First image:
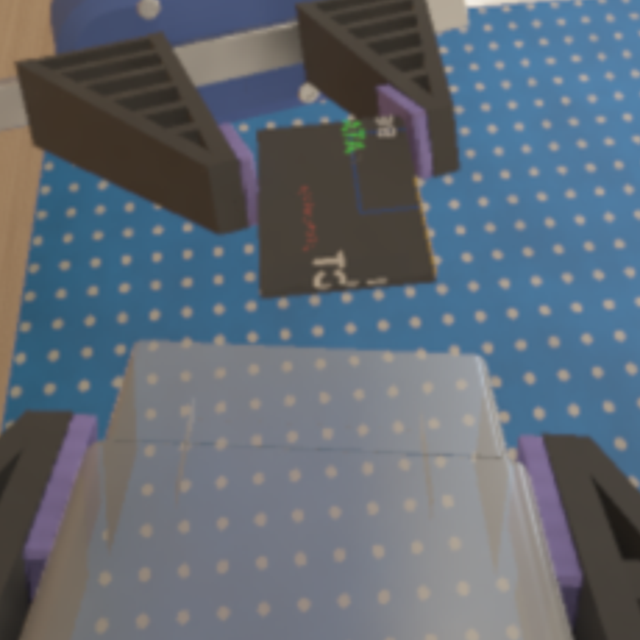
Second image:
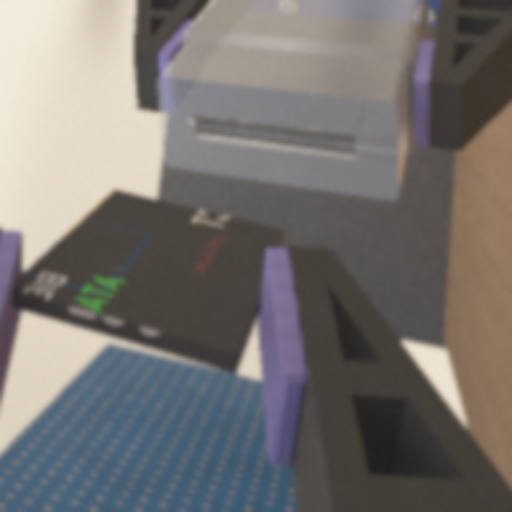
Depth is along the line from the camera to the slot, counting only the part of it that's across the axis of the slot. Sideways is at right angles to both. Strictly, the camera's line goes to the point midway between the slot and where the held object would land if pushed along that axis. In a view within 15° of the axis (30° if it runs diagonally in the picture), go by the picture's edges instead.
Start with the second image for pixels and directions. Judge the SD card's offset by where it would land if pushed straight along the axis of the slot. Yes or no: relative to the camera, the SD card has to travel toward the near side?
Yes

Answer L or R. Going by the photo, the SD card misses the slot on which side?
L

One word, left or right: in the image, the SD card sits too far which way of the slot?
left

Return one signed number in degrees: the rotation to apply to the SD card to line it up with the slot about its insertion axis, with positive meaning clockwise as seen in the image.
-7

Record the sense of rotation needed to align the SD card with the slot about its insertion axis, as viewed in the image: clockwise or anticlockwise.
anticlockwise

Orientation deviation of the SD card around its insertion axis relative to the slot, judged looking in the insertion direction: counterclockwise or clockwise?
clockwise

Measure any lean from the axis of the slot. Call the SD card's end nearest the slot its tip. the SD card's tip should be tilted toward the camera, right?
yes

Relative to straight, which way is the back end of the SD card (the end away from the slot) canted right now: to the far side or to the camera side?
Camera side

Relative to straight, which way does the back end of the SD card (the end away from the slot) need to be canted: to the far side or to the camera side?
Far side

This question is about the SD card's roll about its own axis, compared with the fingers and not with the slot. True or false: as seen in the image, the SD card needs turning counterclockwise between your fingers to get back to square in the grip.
True

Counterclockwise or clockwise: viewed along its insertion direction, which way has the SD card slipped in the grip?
It has slipped clockwise in the grip.
